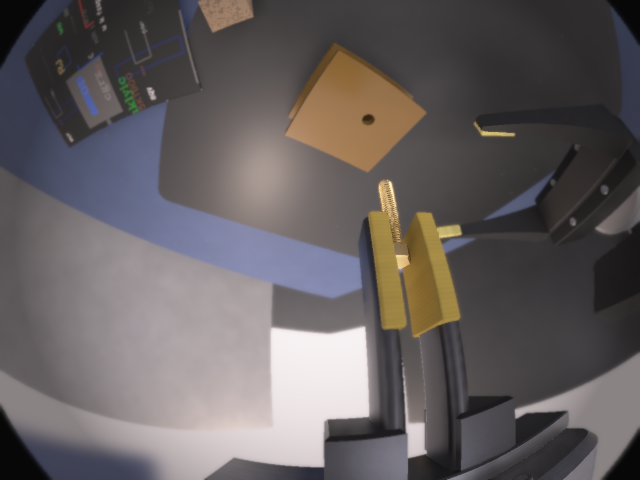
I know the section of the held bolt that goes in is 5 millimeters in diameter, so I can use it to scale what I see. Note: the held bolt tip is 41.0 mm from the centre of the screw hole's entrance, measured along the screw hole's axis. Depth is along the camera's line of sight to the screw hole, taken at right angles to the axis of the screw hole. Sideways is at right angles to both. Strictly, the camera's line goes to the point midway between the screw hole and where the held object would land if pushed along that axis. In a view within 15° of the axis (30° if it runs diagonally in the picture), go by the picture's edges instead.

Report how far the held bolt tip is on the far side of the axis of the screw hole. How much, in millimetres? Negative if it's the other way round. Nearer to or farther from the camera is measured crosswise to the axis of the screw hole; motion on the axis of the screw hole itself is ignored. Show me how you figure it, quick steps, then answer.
Tip at (385, 184), screw hole at (368, 119)
Gap along the axis ≈ 41.0 mm
Pushed straight in, it lands at (365, 128)
Its miss has a component of 7.3 px farther from the camera
Scale that way ≈ 1.69 px/mm
Offset = 7.3 / 1.69 = 4.3 mm
Answer: 4.3

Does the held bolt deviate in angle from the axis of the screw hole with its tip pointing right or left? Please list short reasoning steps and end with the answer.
Tip at (385, 184)
30 mm back along its center line: (396, 253)
If it were straight, that would be at (404, 256)
The difference has a component of 7.6 px left
At about 3.33 px/mm, that's 7.6 / 3.33 = 2.3 mm
Its tail end leans asin(2.3 / 30) = 4° that way, so its tip points right
Answer: right

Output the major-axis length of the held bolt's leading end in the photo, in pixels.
13

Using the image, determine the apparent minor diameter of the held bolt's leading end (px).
9

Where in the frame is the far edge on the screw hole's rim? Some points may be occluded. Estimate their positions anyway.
(370, 124)

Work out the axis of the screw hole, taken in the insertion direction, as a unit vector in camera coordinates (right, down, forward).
[-0.05, -0.84, 0.54]

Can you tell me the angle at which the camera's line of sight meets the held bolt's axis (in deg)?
42

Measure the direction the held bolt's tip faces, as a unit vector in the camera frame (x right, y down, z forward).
[0.05, -0.81, 0.58]

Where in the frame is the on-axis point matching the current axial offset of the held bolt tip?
(389, 174)
